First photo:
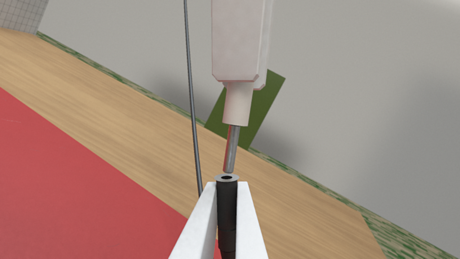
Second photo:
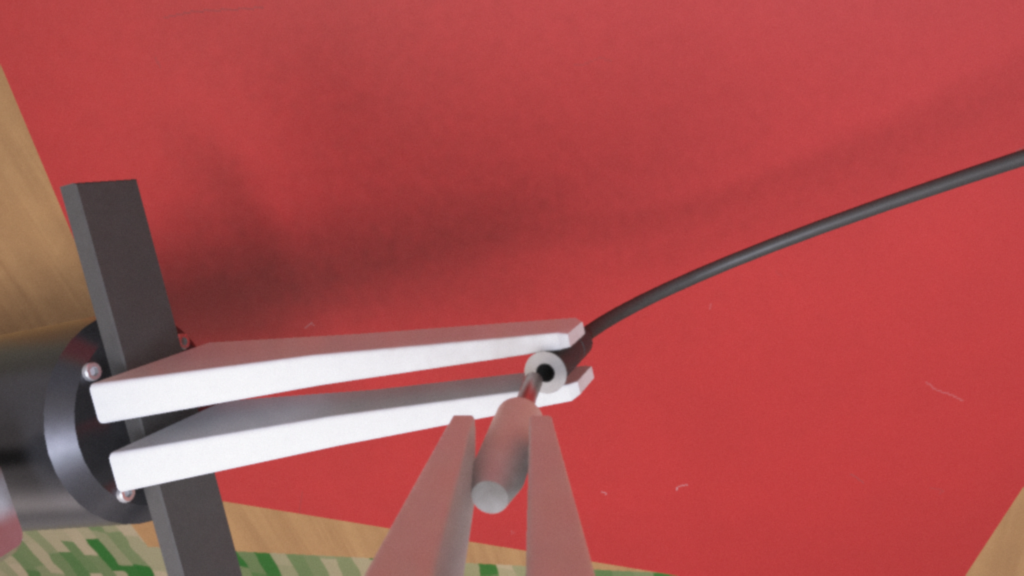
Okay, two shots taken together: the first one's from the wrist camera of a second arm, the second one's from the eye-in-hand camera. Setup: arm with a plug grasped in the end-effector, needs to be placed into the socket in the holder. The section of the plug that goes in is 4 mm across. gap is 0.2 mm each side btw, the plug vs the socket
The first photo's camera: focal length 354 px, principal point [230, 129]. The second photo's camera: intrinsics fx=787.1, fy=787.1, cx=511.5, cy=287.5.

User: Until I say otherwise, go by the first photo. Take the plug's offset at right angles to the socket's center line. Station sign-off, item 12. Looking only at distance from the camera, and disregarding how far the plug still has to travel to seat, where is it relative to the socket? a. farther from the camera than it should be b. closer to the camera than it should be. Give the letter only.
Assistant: b
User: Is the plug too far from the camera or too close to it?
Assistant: Too close to the camera, by 2 mm.
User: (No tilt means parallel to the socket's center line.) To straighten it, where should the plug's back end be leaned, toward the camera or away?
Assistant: It should be leaned toward the camera.
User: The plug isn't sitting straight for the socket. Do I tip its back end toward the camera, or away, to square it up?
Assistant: Toward
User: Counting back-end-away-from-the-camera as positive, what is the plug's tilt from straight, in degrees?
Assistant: 6 degrees
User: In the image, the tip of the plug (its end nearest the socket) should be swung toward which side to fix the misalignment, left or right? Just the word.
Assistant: right
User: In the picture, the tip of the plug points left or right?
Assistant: left
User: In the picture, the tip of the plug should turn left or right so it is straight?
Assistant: right
